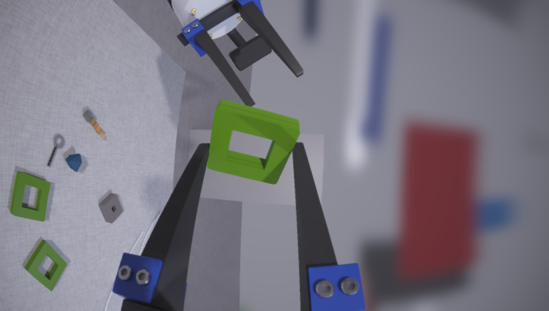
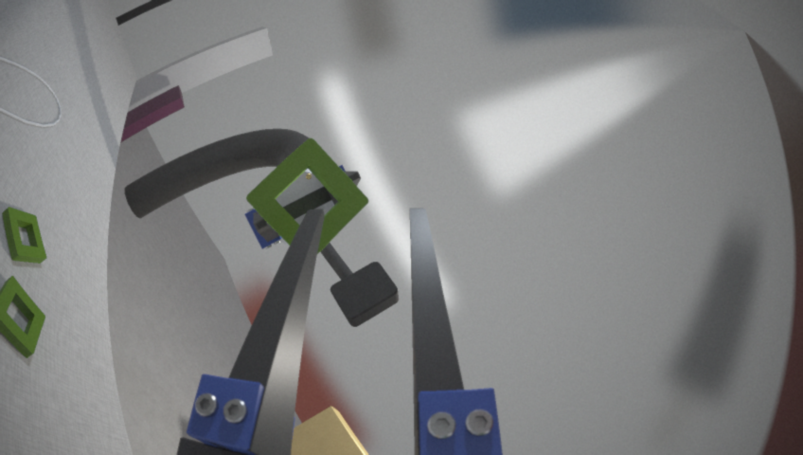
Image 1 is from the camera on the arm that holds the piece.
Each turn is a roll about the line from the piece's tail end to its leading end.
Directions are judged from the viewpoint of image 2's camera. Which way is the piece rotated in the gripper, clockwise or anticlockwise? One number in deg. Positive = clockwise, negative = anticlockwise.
-17.0
